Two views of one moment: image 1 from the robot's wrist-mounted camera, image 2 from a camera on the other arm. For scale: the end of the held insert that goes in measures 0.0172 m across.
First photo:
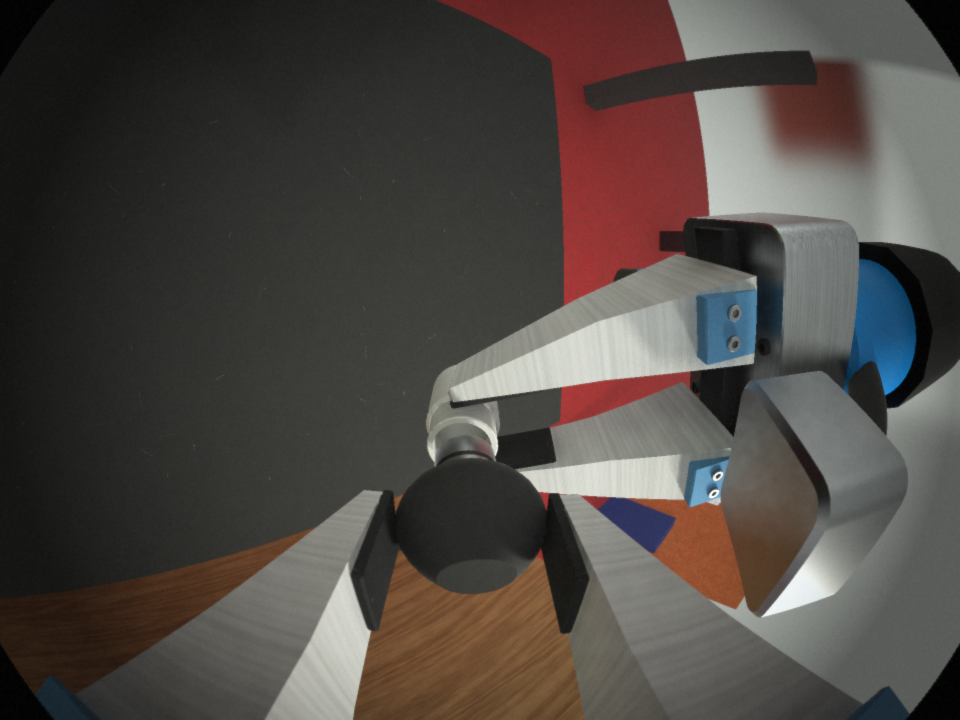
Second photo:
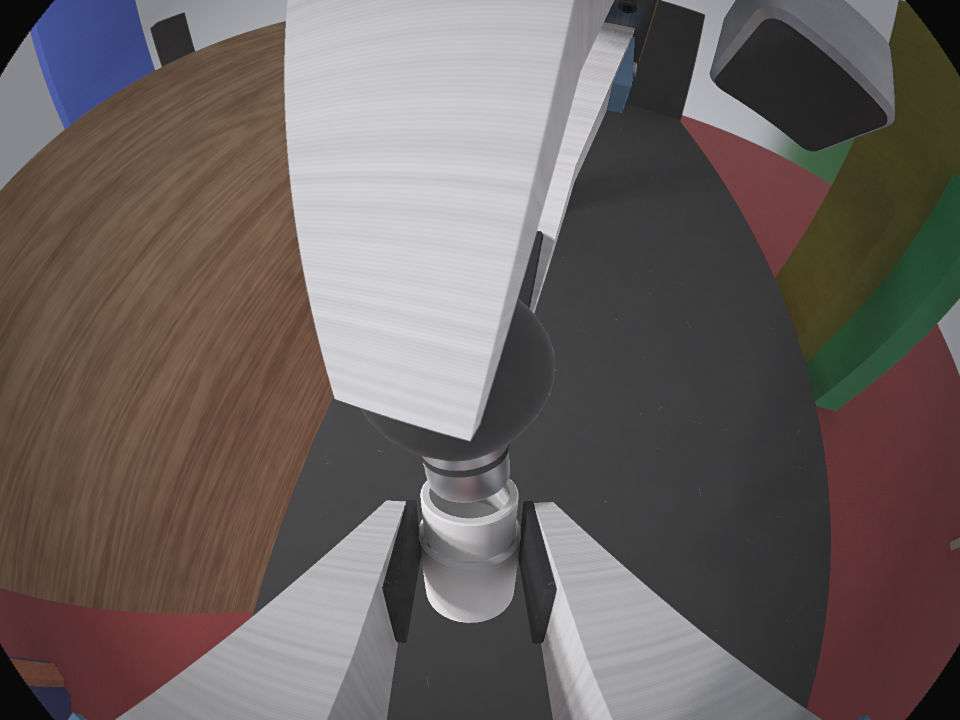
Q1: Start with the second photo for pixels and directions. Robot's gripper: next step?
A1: Tilt the held insert's back end 6.6° to the right and 2.8° further from the camera, pivoting on its tip. Move the held insert 1 mm further from the camera. Then slide it straight in.
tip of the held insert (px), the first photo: [464, 456]
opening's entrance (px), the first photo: [462, 447]
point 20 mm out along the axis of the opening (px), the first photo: [460, 493]
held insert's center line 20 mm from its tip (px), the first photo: [469, 511]
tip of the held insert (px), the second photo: [468, 476]
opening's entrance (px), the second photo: [469, 491]
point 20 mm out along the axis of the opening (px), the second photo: [469, 408]
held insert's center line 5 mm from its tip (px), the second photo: [466, 457]
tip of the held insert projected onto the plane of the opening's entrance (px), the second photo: [468, 493]
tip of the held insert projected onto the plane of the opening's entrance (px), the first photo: [464, 447]
